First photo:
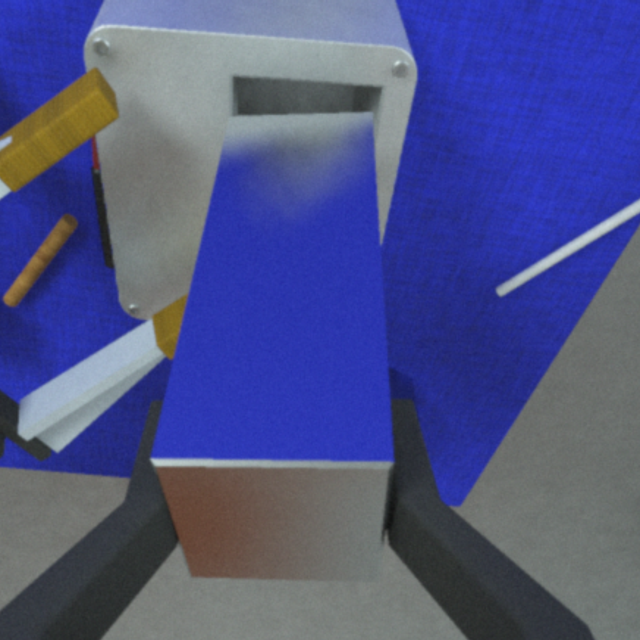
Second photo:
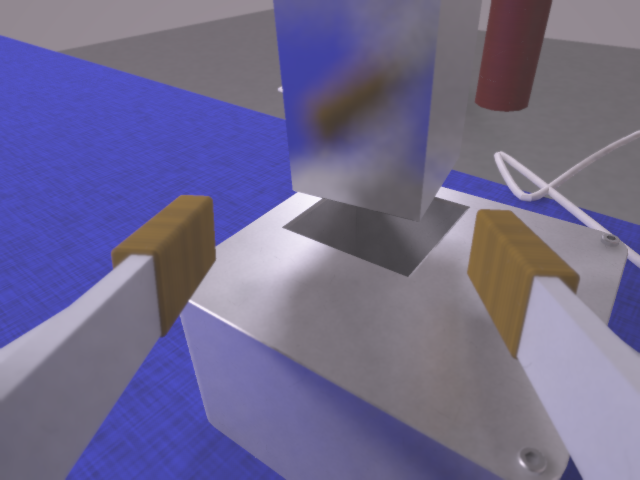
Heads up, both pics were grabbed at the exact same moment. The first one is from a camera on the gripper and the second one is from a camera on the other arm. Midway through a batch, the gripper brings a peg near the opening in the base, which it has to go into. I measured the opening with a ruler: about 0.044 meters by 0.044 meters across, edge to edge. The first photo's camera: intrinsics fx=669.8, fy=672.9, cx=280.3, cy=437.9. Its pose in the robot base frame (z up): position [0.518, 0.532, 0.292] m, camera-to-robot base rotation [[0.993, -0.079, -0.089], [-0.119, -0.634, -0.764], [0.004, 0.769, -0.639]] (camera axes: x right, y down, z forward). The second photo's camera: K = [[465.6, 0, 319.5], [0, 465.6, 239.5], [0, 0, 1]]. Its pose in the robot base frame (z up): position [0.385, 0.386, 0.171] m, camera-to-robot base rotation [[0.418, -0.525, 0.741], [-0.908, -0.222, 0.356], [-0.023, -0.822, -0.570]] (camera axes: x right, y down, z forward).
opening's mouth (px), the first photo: (301, 156)
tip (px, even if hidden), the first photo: (302, 179)
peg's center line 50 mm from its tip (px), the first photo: (295, 283)
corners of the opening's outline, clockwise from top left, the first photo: (232, 78), (382, 88), (358, 222), (230, 214)
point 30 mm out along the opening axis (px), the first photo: (303, 208)
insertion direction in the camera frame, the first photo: [0.00, -0.77, 0.64]
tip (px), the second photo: (379, 174)
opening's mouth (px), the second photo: (378, 216)
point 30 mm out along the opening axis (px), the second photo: (383, 131)
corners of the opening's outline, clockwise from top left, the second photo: (285, 227), (357, 175), (466, 207), (408, 274)
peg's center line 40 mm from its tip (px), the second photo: (383, 42)
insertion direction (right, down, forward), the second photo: [0.02, 0.82, 0.57]
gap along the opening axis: 15.4 mm
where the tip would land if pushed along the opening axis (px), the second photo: (376, 216)
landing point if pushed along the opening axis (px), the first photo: (301, 154)
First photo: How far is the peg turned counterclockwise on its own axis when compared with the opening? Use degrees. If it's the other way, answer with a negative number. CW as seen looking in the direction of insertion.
7
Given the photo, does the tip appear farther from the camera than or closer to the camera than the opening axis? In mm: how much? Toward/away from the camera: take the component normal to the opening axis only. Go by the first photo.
closer, 0.6 mm
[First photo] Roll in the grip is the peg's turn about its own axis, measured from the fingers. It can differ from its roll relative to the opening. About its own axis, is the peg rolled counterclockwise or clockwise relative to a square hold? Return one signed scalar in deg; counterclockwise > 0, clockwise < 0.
3
